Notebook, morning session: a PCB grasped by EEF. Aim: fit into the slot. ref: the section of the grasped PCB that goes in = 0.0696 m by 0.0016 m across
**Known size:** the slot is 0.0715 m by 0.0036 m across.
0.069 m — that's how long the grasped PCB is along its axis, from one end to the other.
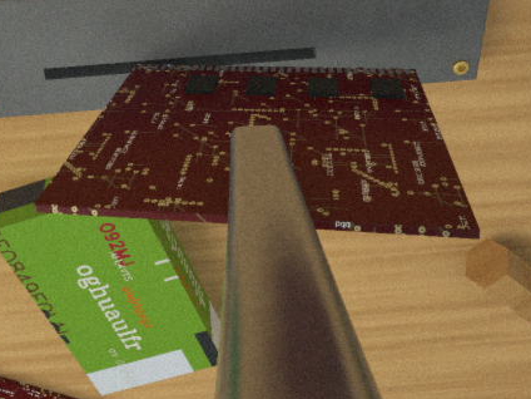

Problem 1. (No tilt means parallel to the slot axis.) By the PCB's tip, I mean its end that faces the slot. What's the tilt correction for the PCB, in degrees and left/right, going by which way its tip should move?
10° left

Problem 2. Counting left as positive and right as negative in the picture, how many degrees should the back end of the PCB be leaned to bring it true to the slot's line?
-10°

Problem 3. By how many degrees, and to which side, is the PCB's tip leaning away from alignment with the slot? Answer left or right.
10 degrees, right

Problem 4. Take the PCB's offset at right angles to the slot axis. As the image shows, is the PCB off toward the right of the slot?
Yes

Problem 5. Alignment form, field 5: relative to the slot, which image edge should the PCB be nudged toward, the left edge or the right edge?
Left edge

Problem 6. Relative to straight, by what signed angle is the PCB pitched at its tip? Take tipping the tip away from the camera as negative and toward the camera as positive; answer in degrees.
-16°

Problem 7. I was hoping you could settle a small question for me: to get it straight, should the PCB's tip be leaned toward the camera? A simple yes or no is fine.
Yes
